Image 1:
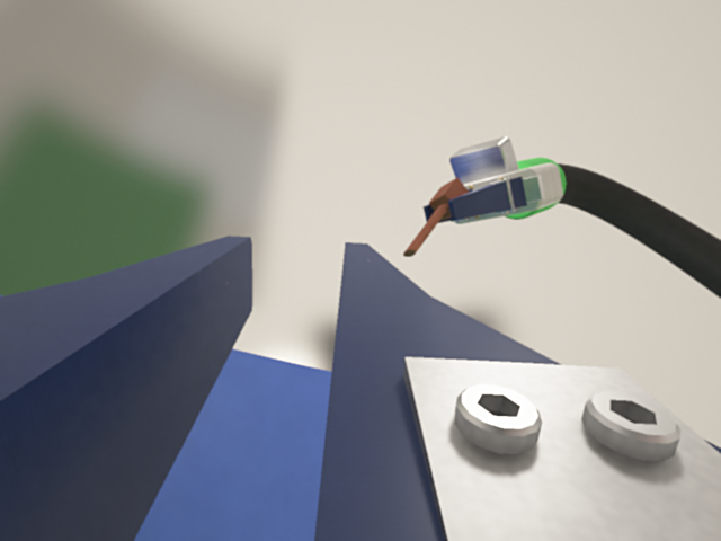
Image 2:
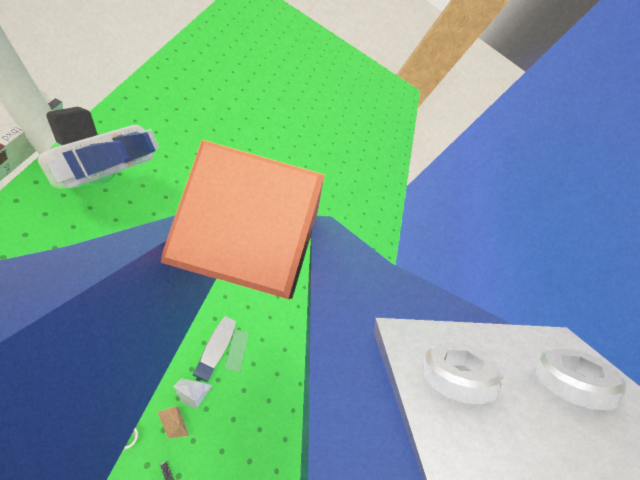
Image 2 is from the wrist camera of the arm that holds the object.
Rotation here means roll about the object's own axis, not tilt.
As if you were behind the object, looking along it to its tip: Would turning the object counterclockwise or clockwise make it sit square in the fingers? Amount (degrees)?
13 deg counterclockwise
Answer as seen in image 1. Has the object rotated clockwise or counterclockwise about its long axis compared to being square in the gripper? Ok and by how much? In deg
13 deg counterclockwise
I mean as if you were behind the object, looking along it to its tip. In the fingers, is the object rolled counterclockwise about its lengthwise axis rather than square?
no
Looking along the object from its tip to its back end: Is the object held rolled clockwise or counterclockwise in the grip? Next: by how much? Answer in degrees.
13 deg counterclockwise
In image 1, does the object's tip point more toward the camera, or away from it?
toward
